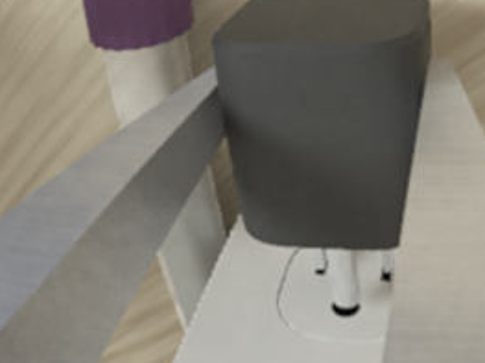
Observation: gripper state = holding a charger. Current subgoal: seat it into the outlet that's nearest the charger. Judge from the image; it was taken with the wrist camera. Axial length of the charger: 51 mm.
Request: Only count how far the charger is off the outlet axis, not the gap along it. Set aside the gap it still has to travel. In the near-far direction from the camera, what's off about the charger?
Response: It's too near the camera.
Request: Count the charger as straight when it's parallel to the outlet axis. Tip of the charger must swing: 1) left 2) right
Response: 1
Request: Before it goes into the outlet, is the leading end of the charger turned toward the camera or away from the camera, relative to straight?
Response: toward
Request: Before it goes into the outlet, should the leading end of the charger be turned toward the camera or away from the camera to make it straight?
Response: away
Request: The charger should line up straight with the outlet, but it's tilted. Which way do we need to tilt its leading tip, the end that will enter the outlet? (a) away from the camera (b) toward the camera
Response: a
